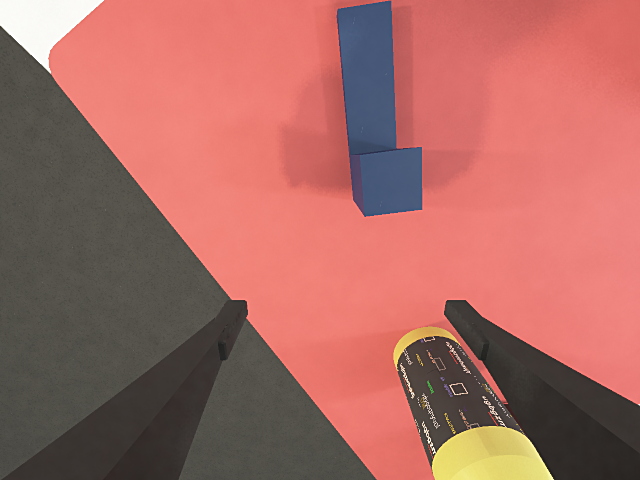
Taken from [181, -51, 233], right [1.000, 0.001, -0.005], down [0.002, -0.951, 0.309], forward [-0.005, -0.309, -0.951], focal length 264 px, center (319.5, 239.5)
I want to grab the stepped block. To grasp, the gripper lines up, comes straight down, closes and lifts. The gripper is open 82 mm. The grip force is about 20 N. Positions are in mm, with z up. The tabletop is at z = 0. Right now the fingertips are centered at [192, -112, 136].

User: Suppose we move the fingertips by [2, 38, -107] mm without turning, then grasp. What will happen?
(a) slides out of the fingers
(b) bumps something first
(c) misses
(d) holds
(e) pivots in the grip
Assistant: b
